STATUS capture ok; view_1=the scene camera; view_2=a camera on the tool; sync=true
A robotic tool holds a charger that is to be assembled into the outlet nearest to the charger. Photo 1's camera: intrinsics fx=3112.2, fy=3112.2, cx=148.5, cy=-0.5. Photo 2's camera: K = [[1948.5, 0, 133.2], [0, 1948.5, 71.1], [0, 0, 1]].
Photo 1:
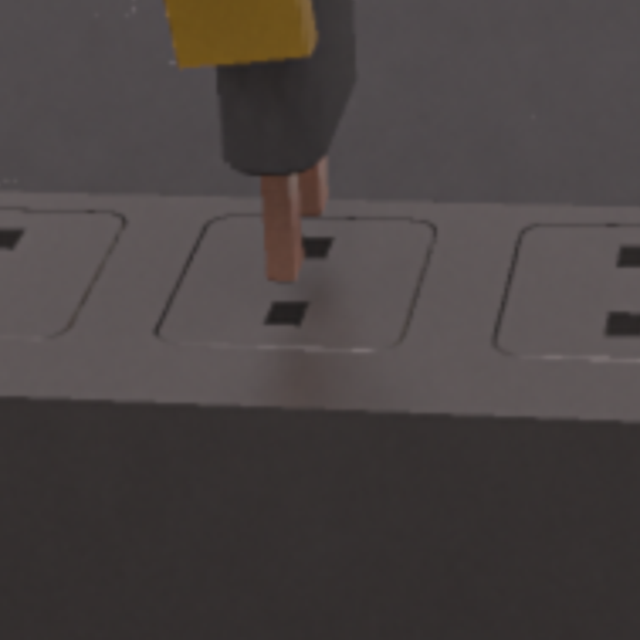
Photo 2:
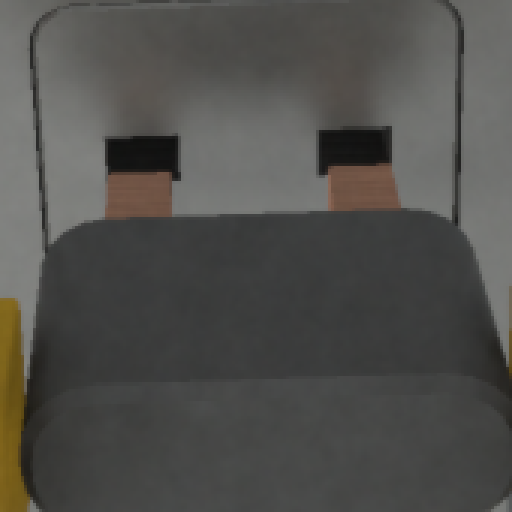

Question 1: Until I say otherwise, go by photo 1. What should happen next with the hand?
It's lined up and straight, so guide it straight in.
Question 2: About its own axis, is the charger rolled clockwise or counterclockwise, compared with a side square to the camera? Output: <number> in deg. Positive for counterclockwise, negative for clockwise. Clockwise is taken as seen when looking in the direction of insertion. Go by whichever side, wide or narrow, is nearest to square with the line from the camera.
-11
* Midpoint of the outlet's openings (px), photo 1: (299, 279)
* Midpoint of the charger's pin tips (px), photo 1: (298, 240)
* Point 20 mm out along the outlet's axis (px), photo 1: (292, 151)
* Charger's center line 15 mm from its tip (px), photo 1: (292, 143)
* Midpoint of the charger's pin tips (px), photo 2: (249, 184)
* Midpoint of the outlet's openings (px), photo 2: (248, 155)
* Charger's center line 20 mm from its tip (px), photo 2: (257, 286)
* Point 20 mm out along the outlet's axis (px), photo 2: (257, 250)
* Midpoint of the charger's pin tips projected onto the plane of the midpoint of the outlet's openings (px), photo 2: (246, 156)
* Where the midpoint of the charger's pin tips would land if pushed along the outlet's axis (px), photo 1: (300, 280)
